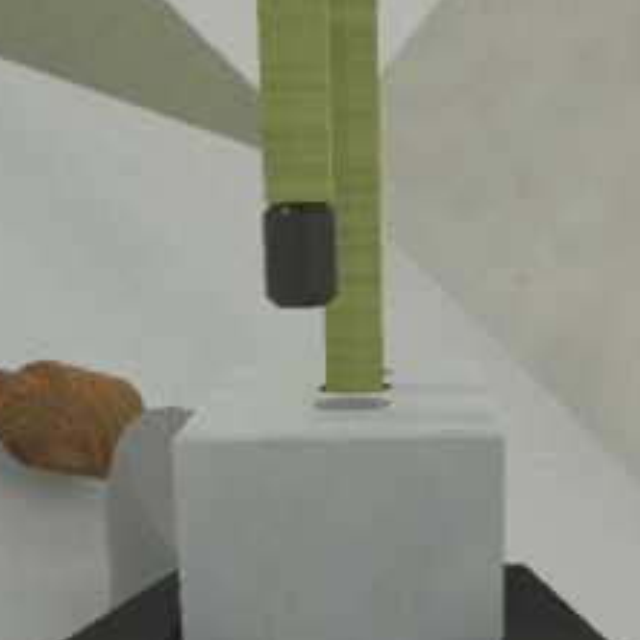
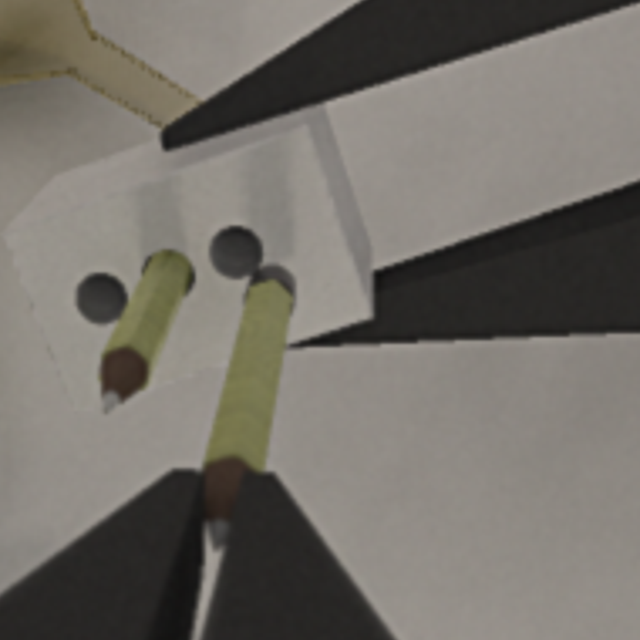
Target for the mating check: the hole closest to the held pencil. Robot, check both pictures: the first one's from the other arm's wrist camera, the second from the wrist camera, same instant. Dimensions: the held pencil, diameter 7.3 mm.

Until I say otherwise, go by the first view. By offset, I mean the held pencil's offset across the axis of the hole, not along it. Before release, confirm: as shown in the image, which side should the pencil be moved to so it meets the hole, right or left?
Right
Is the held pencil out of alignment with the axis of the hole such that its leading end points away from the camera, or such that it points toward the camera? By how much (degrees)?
0°
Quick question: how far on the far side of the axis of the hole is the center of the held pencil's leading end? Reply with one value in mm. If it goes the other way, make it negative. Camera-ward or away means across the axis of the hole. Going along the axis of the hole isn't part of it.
-5
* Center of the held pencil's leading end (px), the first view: (302, 305)
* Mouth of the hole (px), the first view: (352, 403)
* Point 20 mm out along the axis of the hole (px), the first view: (347, 204)
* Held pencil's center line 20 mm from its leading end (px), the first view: (295, 92)
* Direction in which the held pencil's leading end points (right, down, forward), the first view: [0.02, 0.96, 0.27]
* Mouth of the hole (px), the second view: (236, 252)
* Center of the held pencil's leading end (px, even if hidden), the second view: (272, 287)
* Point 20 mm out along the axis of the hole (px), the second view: (226, 284)
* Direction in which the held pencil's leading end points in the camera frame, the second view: [0.11, -0.36, 0.93]
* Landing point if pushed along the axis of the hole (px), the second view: (275, 270)
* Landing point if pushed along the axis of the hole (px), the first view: (305, 412)
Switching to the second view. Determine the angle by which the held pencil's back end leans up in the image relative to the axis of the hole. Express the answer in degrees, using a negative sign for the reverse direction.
0
